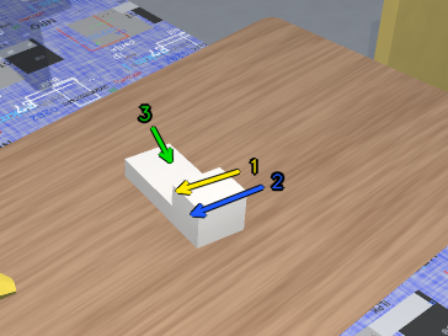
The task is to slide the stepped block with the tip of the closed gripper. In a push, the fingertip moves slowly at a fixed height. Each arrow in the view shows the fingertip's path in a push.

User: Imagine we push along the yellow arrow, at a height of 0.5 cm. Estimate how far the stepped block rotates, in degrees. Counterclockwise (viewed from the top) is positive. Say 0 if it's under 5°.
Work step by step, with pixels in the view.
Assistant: The push goes from [237, 171] to [178, 190].
In the view, it goes mostly left.
The center of mass is at [189, 194]. Projected to the push's height, it's at [189, 203].
The push's line passes above the center of mass.
Pushing left, above the center of mass, turns it counterclockwise.
Answer: 28
